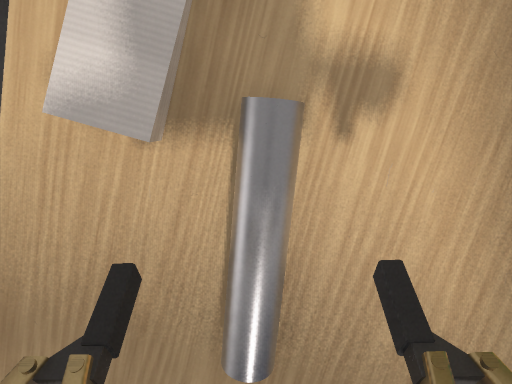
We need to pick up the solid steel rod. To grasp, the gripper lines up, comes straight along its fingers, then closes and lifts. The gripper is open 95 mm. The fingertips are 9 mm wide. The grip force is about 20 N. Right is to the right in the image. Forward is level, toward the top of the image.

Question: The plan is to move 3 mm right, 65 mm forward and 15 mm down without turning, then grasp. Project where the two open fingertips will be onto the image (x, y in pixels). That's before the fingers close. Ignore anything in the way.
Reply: [147, 106] and [382, 101]

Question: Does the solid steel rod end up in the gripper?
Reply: No.

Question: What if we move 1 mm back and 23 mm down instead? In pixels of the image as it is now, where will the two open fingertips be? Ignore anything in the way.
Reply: [157, 251] and [357, 249]
